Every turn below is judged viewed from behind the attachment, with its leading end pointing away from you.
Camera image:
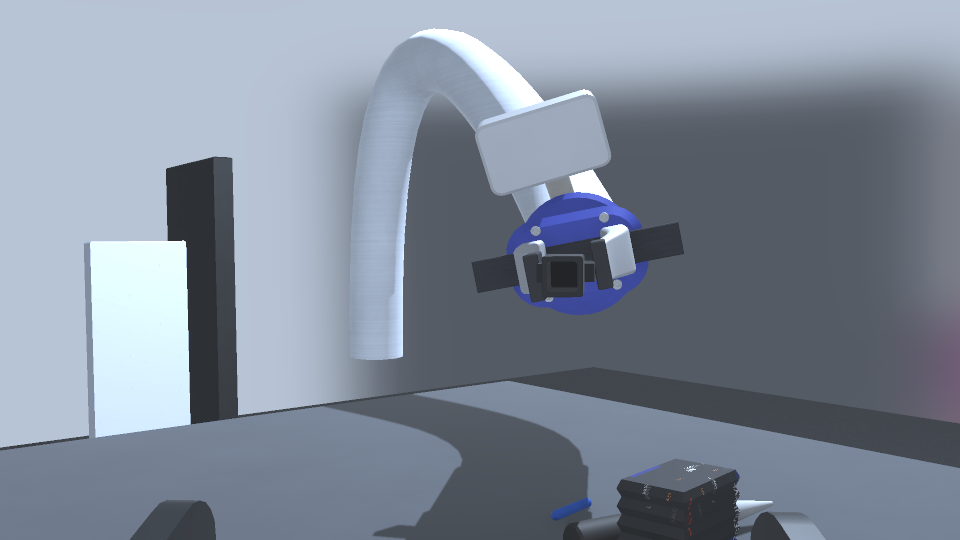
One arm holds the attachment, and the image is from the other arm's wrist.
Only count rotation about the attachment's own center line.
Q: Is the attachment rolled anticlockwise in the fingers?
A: yes
